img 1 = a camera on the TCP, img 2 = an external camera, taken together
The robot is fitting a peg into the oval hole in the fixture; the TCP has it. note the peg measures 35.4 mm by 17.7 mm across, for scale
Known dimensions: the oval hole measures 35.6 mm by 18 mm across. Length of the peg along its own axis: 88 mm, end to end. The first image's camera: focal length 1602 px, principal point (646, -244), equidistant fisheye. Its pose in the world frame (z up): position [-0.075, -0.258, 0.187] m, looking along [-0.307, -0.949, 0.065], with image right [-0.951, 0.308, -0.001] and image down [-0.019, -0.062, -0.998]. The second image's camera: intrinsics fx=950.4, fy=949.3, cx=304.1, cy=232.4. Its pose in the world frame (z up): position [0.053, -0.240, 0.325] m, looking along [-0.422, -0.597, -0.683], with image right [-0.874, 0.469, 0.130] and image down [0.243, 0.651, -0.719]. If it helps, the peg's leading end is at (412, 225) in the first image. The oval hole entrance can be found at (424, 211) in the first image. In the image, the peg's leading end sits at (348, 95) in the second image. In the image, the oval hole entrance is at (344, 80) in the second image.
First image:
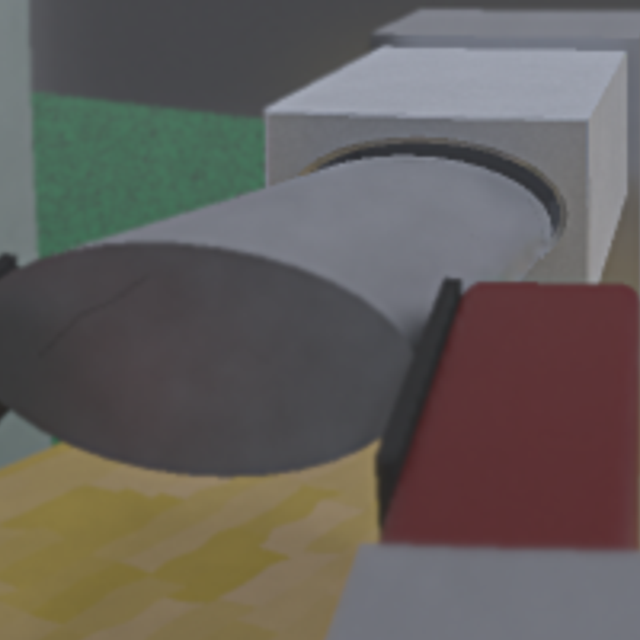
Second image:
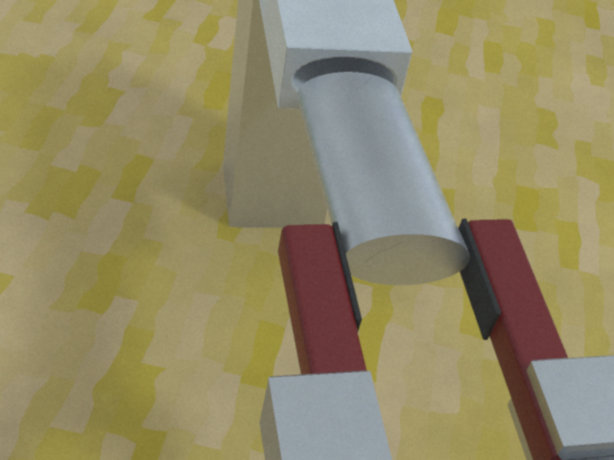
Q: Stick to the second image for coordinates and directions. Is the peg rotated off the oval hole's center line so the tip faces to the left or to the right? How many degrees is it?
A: Left, 2°

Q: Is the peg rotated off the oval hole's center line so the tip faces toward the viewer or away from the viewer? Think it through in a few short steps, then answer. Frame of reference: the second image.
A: If it were straight, the peg would be seen about 37° from end-on
It's seen about 32° from end-on
Its back end leans 37 - 32 = 5° toward the viewer, so its tip points away from the viewer
=> Away

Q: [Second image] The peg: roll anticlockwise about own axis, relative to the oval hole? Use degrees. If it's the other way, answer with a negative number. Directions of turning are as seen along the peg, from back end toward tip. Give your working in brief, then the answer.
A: Across its tip, its midline runs from (298, 93) to (397, 96)
Matched to the oval hole, that would run from (298, 93) to (397, 96)
So it's rolled about 0°
=> 0
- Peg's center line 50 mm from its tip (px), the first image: (311, 285)
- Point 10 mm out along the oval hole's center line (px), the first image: (409, 227)
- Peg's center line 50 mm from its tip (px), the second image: (378, 179)
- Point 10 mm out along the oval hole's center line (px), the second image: (349, 98)
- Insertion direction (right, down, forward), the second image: [-0.13, -0.69, 0.71]
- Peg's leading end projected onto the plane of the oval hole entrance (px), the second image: (344, 80)
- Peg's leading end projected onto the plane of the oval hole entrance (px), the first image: (424, 211)

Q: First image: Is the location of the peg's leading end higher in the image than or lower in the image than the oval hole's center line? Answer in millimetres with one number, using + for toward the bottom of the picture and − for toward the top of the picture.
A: 0.0

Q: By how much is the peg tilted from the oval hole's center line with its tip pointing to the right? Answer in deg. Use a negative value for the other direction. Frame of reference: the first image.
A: 0
